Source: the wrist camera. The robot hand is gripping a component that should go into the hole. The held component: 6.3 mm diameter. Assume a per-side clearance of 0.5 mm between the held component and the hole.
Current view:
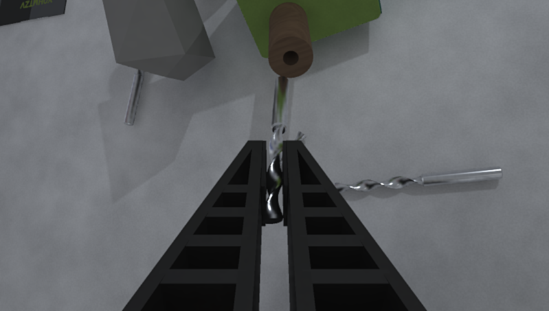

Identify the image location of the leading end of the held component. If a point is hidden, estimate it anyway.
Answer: (282, 81)
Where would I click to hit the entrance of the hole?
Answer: (290, 58)
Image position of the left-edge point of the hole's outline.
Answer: (282, 58)
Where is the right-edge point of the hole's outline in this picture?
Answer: (298, 57)
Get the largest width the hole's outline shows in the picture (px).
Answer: 16
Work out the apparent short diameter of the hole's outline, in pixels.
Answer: 14
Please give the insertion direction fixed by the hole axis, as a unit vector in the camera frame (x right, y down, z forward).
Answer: [0.00, -0.68, 0.73]
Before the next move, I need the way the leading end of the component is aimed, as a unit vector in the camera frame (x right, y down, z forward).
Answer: [0.05, -0.68, 0.73]
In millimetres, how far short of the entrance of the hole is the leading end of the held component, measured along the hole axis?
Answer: 7.1 mm
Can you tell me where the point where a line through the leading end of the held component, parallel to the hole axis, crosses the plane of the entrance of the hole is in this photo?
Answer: (281, 73)
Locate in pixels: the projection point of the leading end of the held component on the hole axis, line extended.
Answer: (291, 65)
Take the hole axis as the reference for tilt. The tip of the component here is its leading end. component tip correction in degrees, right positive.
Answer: -3
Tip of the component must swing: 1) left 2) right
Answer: 1
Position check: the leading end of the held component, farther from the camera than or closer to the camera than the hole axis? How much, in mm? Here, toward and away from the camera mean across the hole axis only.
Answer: 7.5 mm farther
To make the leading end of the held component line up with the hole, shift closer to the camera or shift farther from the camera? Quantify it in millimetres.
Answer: 7.5 mm closer
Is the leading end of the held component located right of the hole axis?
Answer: No
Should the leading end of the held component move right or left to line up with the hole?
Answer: Right
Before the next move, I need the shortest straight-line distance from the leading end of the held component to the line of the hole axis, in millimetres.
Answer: 8.7
